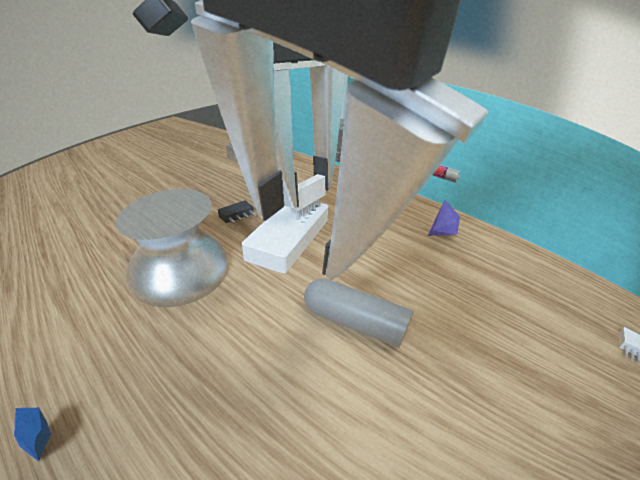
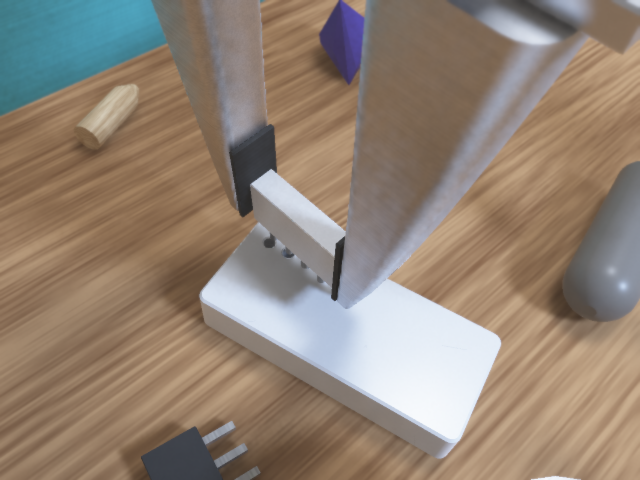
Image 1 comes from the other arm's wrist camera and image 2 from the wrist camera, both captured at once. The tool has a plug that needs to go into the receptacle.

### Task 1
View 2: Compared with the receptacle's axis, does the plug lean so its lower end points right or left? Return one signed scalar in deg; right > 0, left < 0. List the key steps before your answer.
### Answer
Lower end at [305, 264]
30 mm back along its center line: [305, 216]
If it were straight, that would be at [310, 211]
The difference has a component of 4.1 px left
At about 3.26 px/mm, that's 4.1 / 3.26 = 1.3 mm
Its top leans asin(1.3 / 30) = 2° that way, so its lower end points right
So: 2
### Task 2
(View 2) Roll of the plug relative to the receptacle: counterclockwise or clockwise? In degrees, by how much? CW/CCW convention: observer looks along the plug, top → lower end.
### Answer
15 degrees clockwise
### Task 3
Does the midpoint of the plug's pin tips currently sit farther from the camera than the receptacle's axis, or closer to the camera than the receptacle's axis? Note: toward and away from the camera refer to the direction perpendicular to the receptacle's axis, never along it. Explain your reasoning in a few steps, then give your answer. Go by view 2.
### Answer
View 2: lower end at [305, 264], receptacle at [307, 262]
View 1: lower end at [308, 212], receptacle at [310, 213]
Let g be the gap along the axis, d the offset away from view 2's camera, and s the offset to the right in view 2
s ≈ -0.8 mm
In view 2 it looks -0.8 mm out along the axis: 0.55 g + 0.83 d = -0.8
In view 1 it looks 0.8 mm out along the axis: 0.87 g + 0.03 d - 0.5 s = 0.8
Solving: g = 0.5 mm, d = -1.3 mm
So: closer
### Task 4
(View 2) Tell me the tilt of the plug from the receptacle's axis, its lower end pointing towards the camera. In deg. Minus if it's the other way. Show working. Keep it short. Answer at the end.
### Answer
If it were straight, the plug would be seen about 33° from end-on
It's seen about 29° from end-on
Its top leans 33 - 29 = 4° closer to the camera, so its lower end points farther from the camera
So: -4
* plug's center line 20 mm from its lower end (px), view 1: [307, 193]
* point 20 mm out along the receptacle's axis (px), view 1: [310, 194]
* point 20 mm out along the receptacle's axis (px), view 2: [311, 228]
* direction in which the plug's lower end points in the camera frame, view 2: [-0.02, 0.53, 0.85]
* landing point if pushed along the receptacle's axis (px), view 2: [305, 265]
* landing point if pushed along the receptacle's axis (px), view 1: [308, 213]
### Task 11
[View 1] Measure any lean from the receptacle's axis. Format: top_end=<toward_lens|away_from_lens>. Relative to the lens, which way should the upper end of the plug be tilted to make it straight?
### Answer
top_end=toward_lens
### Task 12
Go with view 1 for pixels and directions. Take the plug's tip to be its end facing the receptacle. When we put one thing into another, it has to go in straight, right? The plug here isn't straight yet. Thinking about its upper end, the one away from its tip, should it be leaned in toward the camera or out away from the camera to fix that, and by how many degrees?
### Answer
In toward the camera, 2 degrees.
